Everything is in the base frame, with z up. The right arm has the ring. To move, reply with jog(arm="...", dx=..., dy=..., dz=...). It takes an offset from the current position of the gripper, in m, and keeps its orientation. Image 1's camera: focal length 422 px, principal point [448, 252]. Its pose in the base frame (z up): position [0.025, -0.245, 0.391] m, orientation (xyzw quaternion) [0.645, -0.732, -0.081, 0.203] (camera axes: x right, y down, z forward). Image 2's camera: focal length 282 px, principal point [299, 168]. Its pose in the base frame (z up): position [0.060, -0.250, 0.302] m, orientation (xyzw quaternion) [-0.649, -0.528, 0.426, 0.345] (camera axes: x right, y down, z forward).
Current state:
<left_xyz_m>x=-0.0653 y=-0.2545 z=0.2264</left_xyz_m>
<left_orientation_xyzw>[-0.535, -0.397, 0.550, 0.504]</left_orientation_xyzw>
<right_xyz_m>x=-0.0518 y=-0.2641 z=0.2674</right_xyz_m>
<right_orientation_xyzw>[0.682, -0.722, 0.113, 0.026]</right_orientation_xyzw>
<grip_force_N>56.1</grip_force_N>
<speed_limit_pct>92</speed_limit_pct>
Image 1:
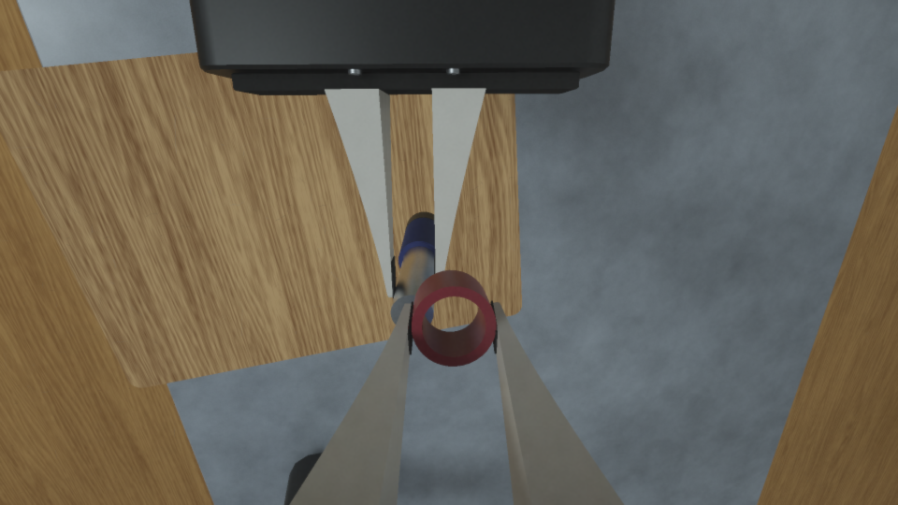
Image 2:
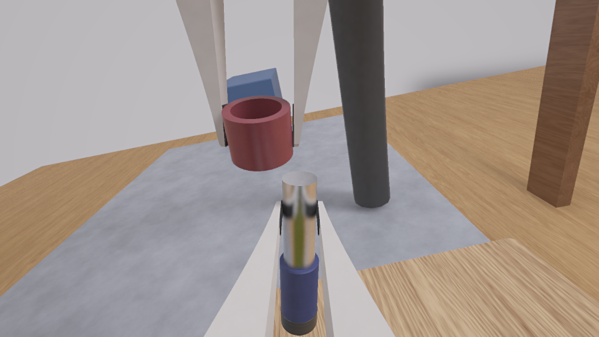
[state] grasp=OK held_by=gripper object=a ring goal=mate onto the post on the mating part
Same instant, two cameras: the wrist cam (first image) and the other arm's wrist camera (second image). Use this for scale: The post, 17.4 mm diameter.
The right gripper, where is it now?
x=-0.0518 y=-0.2641 z=0.2674
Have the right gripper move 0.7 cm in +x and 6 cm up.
jog(arm="right", dx=0.0070, dy=0.0000, dz=0.0600)
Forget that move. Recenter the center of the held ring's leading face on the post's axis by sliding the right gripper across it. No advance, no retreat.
jog(arm="right", dx=-0.0132, dy=0.0164, dz=-0.0032)
